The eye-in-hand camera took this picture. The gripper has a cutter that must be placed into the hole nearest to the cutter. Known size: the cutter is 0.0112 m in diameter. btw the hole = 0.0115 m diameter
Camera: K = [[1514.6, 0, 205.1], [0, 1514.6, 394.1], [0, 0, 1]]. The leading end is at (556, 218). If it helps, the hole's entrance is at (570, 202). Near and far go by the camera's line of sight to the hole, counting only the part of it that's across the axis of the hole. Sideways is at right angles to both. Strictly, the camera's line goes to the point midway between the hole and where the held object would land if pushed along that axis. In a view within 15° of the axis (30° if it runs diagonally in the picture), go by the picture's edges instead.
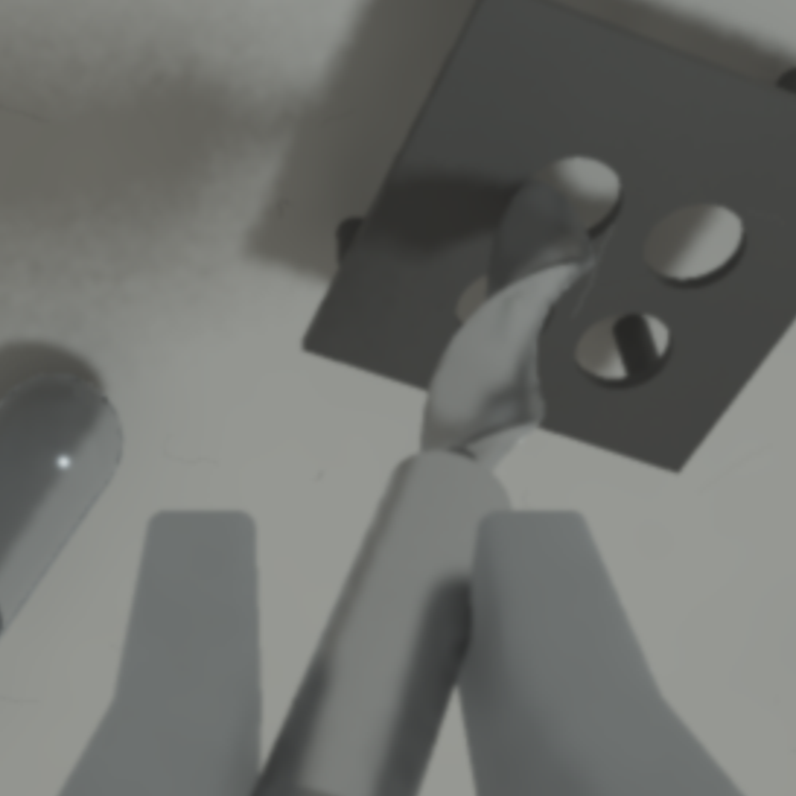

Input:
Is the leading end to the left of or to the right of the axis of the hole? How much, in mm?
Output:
Left, 2 mm

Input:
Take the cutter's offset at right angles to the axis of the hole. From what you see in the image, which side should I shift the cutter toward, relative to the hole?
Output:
The right

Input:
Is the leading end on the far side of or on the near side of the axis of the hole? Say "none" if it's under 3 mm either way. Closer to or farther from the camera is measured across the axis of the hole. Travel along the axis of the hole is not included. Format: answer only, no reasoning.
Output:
none
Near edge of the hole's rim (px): (558, 160)
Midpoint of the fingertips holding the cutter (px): (359, 602)
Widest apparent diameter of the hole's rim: 105 px
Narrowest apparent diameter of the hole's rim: 85 px
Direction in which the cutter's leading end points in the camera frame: [0.36, -0.59, 0.73]
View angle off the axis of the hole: 32.3°
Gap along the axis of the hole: 1 mm
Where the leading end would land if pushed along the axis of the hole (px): (554, 211)
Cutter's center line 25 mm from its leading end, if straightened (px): (592, 350)
